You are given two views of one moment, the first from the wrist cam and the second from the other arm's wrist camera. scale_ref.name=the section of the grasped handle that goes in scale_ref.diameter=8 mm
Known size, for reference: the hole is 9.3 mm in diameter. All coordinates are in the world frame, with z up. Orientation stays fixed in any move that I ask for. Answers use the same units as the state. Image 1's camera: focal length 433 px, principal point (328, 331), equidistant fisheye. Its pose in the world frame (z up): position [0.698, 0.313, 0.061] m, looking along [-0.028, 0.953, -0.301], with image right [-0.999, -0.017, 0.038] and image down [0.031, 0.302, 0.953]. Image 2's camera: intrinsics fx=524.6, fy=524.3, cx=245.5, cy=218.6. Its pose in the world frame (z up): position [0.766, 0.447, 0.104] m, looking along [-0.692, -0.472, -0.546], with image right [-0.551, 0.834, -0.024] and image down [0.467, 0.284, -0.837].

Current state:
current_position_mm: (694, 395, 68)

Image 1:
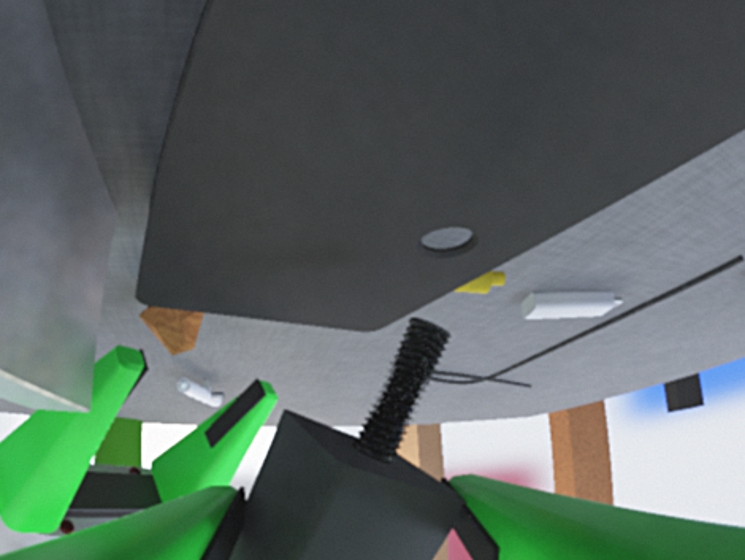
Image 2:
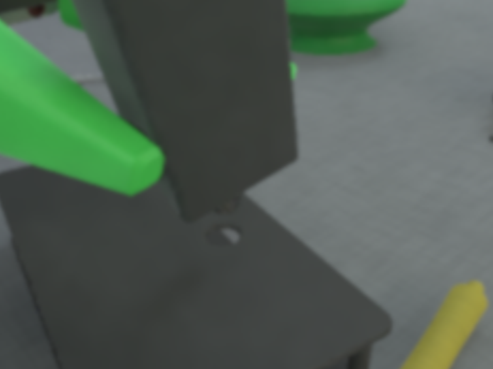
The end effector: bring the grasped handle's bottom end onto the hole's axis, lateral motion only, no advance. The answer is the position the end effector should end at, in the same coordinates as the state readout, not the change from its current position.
(690, 391, 68)
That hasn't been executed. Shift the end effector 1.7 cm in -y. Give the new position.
(694, 378, 68)
